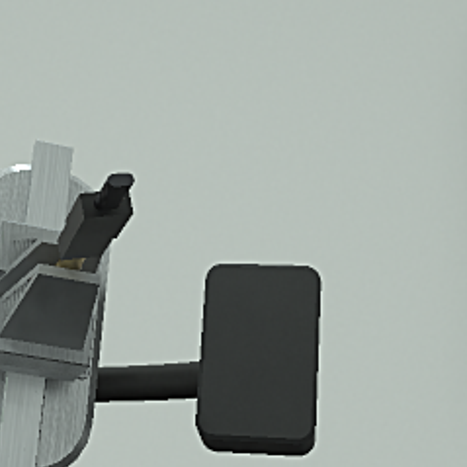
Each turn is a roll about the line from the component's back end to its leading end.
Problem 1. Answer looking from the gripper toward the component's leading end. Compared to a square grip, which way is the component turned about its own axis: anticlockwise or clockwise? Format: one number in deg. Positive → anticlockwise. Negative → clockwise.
-17
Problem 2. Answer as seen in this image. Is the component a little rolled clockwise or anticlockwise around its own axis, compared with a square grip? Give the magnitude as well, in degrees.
anticlockwise, 17 degrees
